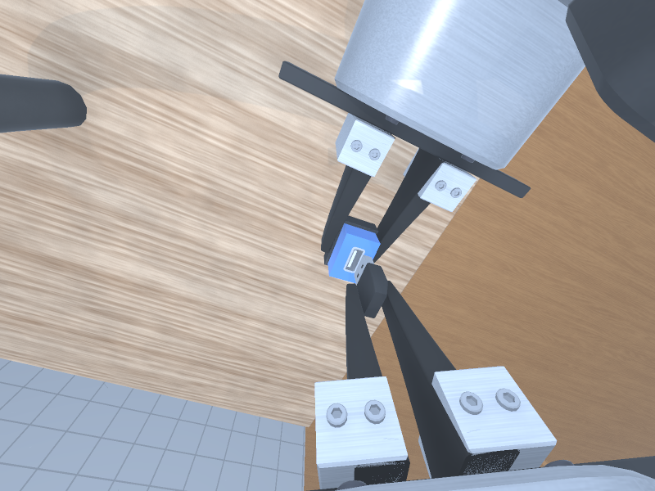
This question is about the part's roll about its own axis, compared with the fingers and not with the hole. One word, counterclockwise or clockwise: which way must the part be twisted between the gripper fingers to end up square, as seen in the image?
counterclockwise

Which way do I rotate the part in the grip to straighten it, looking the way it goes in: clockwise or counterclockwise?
counterclockwise

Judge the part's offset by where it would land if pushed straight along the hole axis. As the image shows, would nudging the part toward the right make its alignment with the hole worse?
Yes

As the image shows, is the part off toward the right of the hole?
Yes

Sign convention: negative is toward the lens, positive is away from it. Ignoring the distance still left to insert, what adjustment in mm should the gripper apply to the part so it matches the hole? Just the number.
-2

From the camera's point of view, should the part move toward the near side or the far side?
Toward the near side.

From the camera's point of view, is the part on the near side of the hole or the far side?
The far side.
